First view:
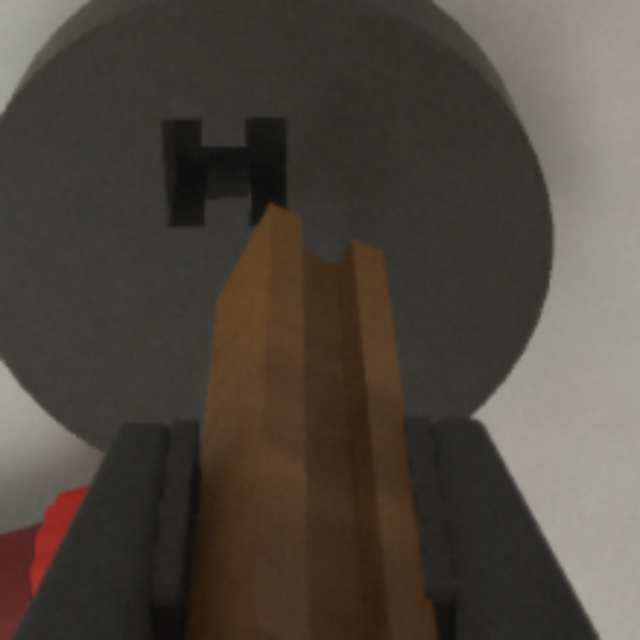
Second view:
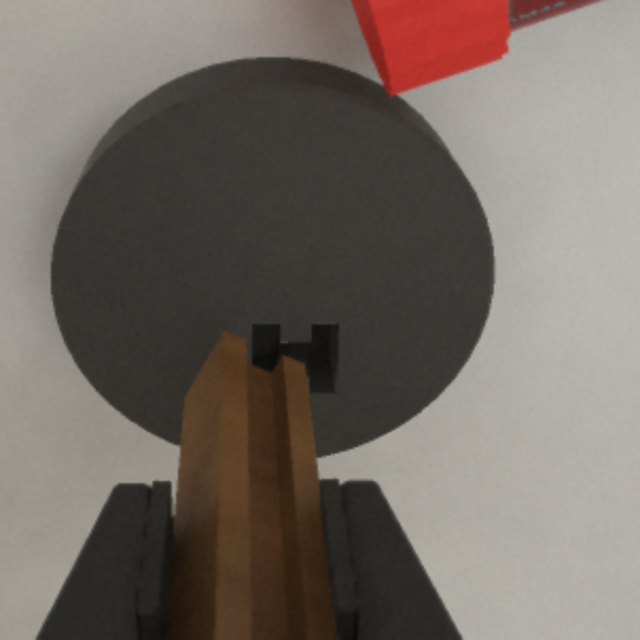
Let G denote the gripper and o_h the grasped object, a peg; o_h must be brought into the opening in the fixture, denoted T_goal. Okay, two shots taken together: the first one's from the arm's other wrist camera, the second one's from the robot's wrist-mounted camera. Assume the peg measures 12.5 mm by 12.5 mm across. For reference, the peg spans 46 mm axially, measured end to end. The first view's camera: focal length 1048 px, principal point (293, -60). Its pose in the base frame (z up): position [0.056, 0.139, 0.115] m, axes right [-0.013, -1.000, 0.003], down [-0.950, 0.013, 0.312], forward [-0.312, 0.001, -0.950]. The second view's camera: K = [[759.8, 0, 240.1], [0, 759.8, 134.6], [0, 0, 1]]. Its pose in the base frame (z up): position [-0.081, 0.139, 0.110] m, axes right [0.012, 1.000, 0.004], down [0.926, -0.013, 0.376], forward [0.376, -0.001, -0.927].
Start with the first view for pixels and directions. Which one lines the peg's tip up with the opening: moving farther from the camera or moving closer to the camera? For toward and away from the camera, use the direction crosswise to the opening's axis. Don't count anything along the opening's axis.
closer
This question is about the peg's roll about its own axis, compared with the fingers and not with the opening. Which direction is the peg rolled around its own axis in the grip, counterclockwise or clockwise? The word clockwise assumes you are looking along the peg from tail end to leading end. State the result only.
clockwise
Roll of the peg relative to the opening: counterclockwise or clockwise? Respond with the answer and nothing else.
clockwise
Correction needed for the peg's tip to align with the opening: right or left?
left
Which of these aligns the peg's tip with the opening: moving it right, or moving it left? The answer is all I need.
left
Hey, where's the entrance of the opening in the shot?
(225, 173)
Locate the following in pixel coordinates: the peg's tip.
(298, 270)
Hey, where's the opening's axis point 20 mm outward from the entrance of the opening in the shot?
(212, 288)
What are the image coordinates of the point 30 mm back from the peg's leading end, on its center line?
(302, 517)
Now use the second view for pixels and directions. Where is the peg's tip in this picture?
(244, 377)
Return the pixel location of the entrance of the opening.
(294, 360)
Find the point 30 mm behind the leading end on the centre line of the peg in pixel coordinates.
(246, 570)
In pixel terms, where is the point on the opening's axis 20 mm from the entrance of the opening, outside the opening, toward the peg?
(305, 459)
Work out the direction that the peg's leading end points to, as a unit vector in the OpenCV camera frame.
[0.00, -0.38, 0.93]
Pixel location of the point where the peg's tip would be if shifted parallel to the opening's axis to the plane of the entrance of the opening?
(243, 332)
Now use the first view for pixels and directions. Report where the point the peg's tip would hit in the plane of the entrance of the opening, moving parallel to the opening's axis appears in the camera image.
(298, 215)
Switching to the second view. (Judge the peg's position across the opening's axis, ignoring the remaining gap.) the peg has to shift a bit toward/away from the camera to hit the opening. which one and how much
away, 6 mm
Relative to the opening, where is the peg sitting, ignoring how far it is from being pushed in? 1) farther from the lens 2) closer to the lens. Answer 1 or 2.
2
